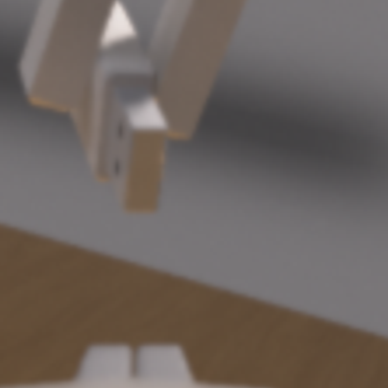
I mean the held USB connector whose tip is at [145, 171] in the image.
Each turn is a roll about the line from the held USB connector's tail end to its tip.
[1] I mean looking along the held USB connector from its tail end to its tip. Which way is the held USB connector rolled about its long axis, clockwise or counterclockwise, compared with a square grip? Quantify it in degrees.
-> Clockwise, 14 degrees
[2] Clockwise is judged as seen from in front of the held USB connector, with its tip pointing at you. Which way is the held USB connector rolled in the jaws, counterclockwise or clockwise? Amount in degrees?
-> Counterclockwise, 14 degrees
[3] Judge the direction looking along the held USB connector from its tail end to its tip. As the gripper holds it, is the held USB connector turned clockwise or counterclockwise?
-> Clockwise
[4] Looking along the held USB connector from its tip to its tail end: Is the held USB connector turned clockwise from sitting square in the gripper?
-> No
